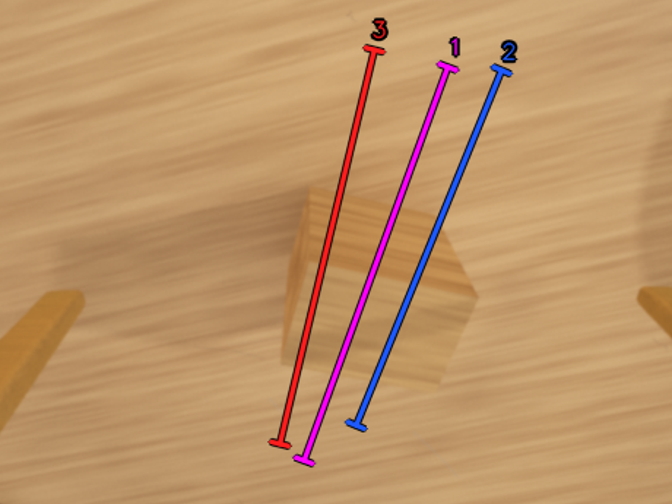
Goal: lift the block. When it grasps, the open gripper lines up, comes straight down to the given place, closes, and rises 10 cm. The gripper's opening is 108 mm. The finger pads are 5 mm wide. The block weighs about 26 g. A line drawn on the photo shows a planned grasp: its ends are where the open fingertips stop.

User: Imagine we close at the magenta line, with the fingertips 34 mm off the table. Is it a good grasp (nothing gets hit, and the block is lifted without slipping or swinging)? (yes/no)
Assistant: yes
